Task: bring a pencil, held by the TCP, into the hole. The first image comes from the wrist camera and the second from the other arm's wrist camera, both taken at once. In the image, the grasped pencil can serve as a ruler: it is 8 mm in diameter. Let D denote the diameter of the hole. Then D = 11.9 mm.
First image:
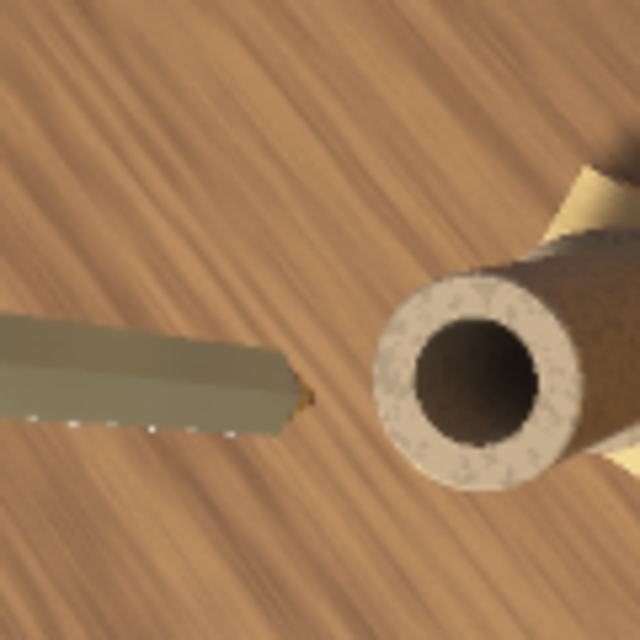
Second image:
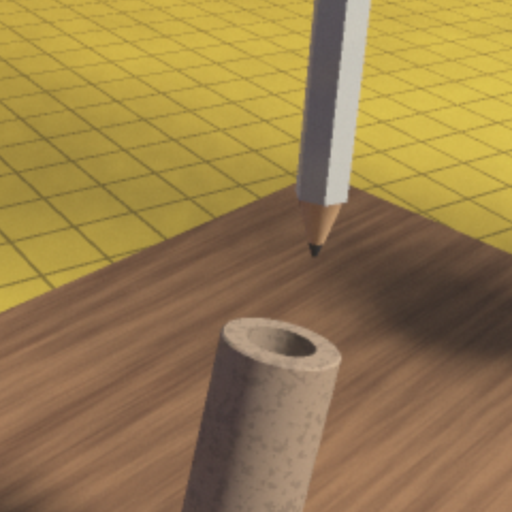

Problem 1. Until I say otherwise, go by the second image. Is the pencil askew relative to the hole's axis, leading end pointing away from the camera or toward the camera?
Away
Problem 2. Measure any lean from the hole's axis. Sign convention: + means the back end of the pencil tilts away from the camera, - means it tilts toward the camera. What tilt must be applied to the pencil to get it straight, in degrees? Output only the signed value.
+8
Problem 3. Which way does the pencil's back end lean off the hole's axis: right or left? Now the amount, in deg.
Left, 7 degrees
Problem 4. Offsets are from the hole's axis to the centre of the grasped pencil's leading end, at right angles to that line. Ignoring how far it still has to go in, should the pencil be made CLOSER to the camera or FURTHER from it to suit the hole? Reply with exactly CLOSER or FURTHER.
FURTHER
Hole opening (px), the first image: (475, 381)
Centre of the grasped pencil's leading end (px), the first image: (311, 397)
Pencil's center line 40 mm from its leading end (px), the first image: (61, 372)
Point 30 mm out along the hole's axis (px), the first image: (367, 418)
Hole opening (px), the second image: (281, 341)
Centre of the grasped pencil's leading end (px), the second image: (314, 256)
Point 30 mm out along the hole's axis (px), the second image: (322, 166)
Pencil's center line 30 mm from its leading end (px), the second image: (335, 59)
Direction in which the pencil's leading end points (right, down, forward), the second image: [-0.04, 0.93, 0.36]
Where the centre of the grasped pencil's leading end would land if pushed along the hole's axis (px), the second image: (288, 364)
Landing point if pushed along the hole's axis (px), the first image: (379, 377)
